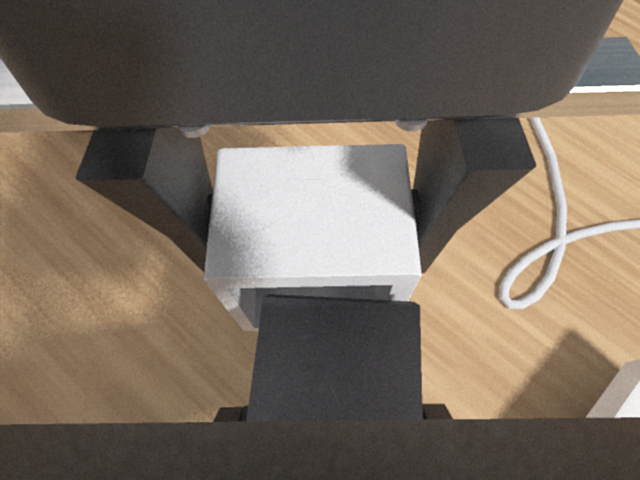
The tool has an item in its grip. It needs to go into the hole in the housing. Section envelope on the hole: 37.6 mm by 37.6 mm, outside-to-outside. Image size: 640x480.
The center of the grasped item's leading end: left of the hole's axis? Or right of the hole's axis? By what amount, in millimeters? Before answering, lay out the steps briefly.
Leading end at (342, 316), hole at (313, 309)
Gap along the axis ≈ 2.0 mm
Pushed straight in, it lands at (341, 309)
Its miss has a component of 28.7 px right
Scale that way ≈ 3.77 px/mm
Offset = 28.7 / 3.77 = 7.6 mm
Answer: Right, 7.6 mm

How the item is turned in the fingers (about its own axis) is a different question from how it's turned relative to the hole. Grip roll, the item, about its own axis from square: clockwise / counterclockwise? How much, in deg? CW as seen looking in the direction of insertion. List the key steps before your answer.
Across its leading end, its midline runs from (280, 313) to (405, 320)
Square in the fingers, that would run from (279, 312) to (405, 320)
So it's rolled about 2° counterclockwise
Answer: Counterclockwise, 2 degrees

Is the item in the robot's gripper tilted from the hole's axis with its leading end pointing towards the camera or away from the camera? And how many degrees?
0 degrees

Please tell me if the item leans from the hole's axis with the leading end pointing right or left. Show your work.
Leading end at (342, 316)
20 mm back along its center line: (337, 396)
If it were straight, that would be at (345, 397)
The difference has a component of 7.2 px left
At about 4.1 px/mm, that's 7.2 / 4.1 = 1.8 mm
Its rear end leans asin(1.8 / 20) = 5° that way, so its leading end points right
Answer: Right
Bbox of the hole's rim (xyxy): [226, 284, 393, 328]
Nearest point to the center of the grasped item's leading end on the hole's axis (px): (313, 317)
